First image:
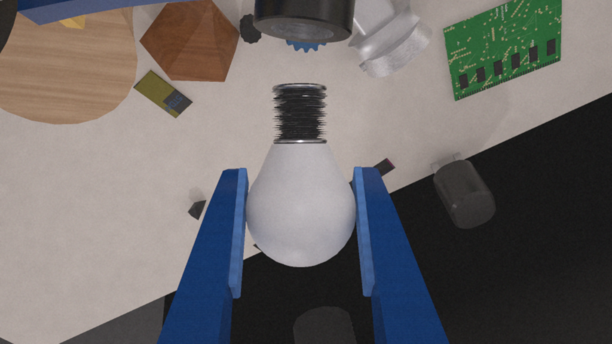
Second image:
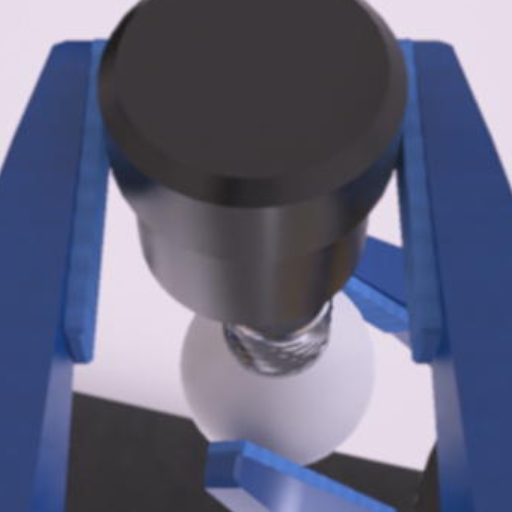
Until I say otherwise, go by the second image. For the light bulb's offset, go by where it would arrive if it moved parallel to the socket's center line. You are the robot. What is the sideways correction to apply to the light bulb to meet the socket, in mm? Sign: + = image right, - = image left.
-2.3 mm

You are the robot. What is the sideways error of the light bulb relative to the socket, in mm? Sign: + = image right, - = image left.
+2.3 mm

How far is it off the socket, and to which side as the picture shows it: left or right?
2.3 mm to the right

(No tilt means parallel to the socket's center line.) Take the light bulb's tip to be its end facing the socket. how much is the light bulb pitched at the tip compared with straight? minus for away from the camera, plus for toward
+6°

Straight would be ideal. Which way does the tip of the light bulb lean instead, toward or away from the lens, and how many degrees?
Toward the lens, 6°

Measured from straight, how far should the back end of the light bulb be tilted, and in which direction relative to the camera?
6°, toward the camera
